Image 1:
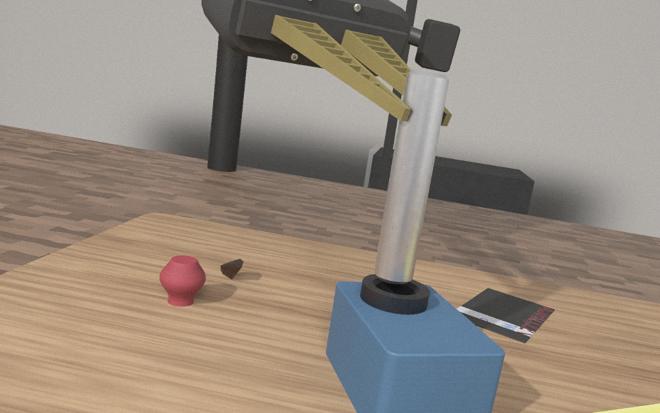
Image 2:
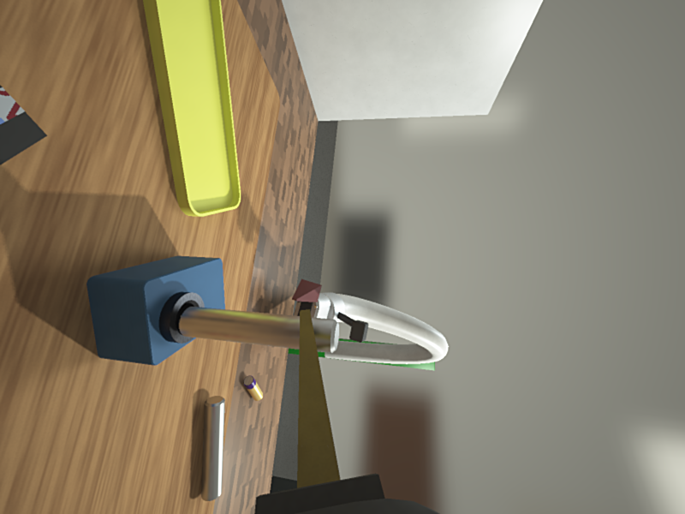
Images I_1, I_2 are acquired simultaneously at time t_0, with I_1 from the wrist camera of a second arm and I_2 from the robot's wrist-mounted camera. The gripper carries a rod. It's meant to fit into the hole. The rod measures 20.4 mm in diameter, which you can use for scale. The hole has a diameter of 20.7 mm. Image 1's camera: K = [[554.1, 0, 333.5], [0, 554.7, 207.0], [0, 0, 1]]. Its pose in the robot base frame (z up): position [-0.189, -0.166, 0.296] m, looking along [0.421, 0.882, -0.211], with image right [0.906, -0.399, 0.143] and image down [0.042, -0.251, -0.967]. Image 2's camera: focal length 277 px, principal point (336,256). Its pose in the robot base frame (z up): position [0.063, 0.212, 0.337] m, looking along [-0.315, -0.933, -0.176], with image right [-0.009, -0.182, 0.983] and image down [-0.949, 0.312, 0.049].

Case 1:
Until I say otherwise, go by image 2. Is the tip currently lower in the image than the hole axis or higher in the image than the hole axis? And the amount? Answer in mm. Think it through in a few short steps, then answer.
Tip at (187,321), hole at (188,317)
Gap along the axis ≈ 2.4 mm
Pushed straight in, it lands at (184,320)
Its miss has a component of 3.7 px down in the image
Scale that way ≈ 1.5 px/mm
Offset = 3.7 / 1.5 = 2.5 mm
So: lower, 2.5 mm

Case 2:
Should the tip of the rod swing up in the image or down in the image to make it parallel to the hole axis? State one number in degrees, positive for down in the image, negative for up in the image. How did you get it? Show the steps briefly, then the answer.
Tip at (187,321)
50 mm back along its center line: (255,327)
If it were straight, that would be at (255,327)
The difference has a component of 0.0 px down in the image
At about 1.58 px/mm, that's 0.0 / 1.58 = 0.0 mm
Its rear end leans asin(0.0 / 50) = 0° that way
So: 0

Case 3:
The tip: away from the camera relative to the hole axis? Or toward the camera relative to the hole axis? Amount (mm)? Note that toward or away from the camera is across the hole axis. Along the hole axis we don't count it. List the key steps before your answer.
Image 2: tip at (187,321), hole at (188,317)
Image 1: tip at (392,278), hole at (396,285)
Let g be the gap along the axis, d the offset away from image 2's camera, and s the offset downward in image 2
s ≈ 2.5 mm
In image 2 it looks -0.1 mm out along the axis: 0.8 g + 0.6 d = -0.1
In image 1 it looks 3.4 mm out along the axis: 0.95 g - 0.33 d + 0.01 s = 3.4
Solving: g = 2.4 mm, d = -3.4 mm
So: toward, 3.4 mm

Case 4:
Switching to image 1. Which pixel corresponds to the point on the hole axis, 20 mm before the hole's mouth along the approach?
(402,248)

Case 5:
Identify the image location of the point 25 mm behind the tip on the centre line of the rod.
(400,232)

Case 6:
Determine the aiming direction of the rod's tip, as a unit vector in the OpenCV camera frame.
[-0.14, 0.97, 0.21]

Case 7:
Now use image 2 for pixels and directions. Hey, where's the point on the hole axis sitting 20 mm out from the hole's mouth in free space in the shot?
(214,320)

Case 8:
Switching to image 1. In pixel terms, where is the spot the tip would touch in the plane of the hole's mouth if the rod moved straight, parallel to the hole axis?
(391,282)
